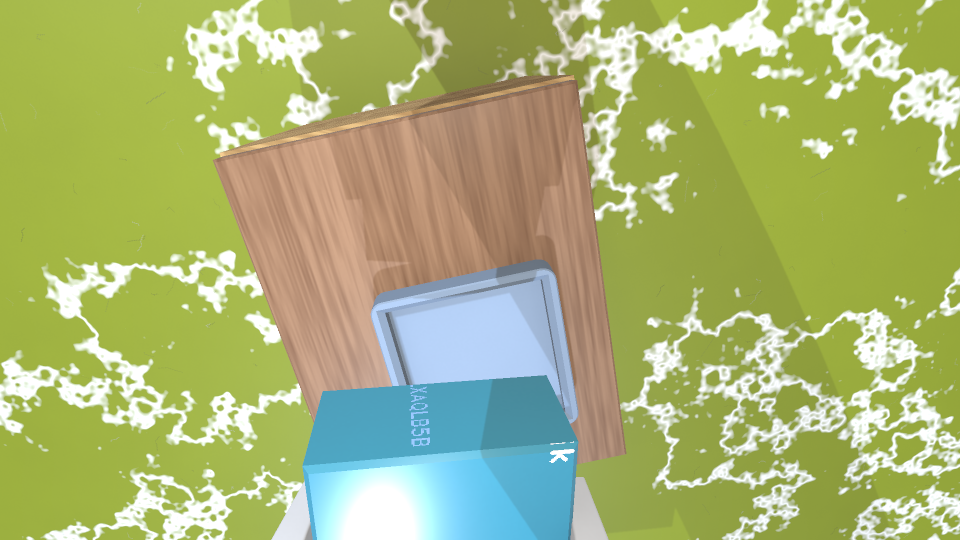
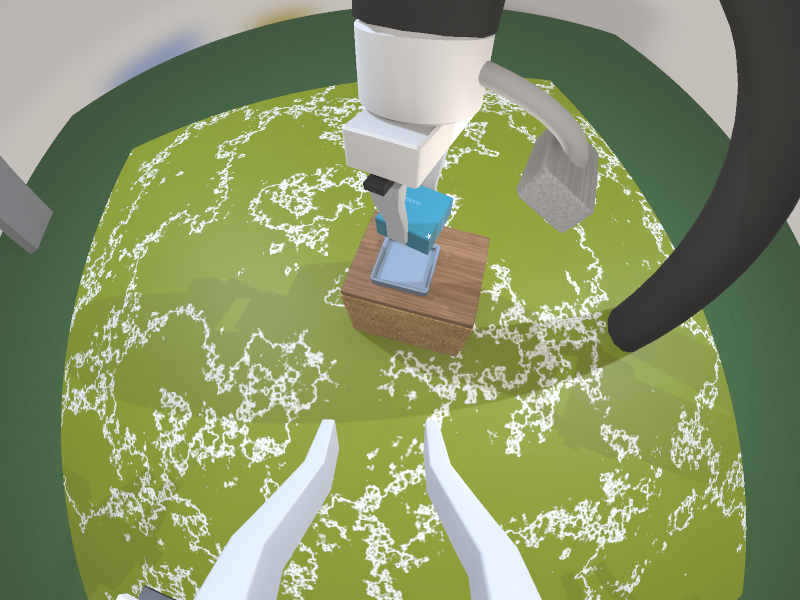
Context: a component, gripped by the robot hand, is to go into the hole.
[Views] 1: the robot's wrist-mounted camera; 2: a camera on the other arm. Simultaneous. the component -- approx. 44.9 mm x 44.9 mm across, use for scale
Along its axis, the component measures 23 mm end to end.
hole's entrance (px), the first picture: [479, 367]
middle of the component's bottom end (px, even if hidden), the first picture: [440, 470]
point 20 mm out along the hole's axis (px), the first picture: [484, 407]
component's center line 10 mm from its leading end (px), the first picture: [443, 505]
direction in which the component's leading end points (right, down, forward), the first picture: [-0.13, -0.33, 0.93]
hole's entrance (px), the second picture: [406, 261]
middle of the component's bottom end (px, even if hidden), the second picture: [414, 223]
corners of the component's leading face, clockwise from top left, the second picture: [403, 196], [449, 214], [427, 254], [379, 233]
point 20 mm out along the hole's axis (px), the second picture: [406, 249]
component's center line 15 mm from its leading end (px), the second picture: [414, 213]
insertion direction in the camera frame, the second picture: [0.00, 0.41, 0.91]
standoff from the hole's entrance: 44.9 mm
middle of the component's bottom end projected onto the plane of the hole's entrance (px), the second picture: [413, 252]
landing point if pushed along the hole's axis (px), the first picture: [442, 364]
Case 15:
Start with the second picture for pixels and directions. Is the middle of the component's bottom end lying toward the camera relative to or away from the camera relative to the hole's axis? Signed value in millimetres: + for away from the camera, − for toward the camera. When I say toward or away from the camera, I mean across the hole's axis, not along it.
9.6
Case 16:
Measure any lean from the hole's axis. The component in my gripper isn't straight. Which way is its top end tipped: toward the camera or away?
Toward the camera.
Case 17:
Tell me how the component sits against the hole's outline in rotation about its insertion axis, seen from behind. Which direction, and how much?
Clockwise, 12 degrees
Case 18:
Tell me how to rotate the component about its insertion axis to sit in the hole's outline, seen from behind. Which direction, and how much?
Counterclockwise, 12 degrees
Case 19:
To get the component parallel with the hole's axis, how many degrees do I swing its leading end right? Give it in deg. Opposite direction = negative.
-1
